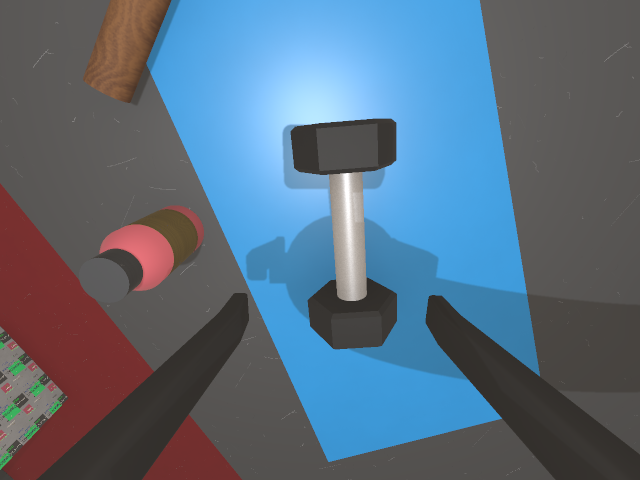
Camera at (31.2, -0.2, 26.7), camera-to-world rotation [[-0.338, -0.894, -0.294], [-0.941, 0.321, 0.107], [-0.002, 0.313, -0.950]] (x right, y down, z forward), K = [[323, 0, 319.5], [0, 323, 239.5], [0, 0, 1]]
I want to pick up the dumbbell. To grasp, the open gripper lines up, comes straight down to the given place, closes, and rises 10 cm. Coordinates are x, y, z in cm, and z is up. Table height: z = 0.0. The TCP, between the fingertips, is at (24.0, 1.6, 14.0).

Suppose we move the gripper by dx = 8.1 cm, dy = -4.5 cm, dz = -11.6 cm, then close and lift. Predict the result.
The fingers miss it, and close on air.

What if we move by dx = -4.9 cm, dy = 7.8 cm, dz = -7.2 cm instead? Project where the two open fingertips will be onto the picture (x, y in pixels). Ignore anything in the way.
(197, 345) and (306, 346)

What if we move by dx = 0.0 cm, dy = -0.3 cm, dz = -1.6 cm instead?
(260, 289) and (422, 291)

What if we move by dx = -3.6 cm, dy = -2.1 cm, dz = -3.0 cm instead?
(320, 323) and (462, 325)

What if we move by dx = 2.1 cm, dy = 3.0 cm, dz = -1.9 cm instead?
(183, 270) and (345, 272)

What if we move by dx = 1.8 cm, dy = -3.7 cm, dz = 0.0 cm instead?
(312, 245) and (503, 247)

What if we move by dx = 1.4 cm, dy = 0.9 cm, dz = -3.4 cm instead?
(234, 257) and (383, 259)

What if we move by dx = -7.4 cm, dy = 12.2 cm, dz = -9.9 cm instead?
(175, 363) and (269, 364)
